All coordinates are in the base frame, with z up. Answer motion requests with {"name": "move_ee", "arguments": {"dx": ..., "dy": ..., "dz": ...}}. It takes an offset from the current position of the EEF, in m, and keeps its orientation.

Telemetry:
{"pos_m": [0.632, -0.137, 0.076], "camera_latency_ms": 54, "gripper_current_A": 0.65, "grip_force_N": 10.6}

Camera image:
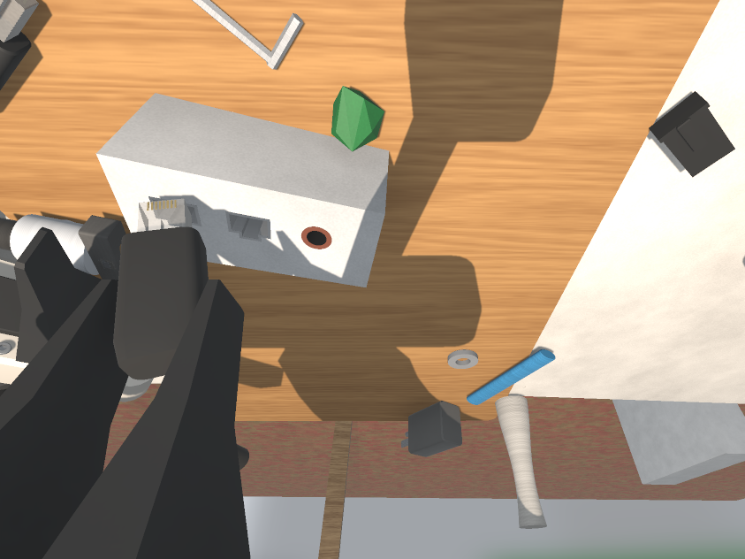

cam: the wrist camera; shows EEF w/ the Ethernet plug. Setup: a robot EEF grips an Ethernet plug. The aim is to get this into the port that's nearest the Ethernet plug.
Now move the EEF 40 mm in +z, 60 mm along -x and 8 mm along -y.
{"name": "move_ee", "arguments": {"dx": -0.060, "dy": -0.008, "dz": 0.040}}
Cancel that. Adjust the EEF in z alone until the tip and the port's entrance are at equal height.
{"name": "move_ee", "arguments": {"dx": 0.000, "dy": 0.000, "dz": -0.006}}
